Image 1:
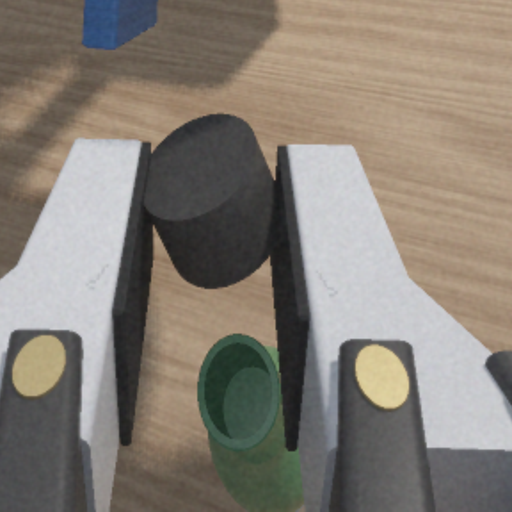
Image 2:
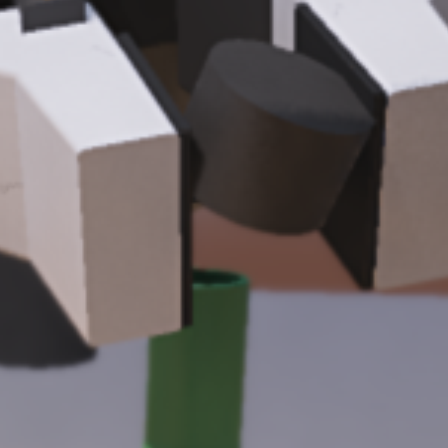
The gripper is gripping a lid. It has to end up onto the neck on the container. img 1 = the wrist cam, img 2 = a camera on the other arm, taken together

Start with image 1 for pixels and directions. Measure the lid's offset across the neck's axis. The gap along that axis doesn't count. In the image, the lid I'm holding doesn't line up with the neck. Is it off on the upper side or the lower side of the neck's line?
upper

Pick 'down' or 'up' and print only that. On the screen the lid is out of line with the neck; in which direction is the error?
up

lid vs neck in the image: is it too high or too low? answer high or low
high

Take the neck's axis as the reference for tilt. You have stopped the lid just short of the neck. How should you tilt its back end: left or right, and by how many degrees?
Right, 12.7°

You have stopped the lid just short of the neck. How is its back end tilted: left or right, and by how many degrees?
Left, 12.7°

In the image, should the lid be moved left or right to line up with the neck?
Left

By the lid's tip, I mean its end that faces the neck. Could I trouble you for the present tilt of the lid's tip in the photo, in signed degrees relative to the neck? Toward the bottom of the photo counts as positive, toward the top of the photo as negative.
+23.4°

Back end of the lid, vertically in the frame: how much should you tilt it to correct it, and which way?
23.4°, down
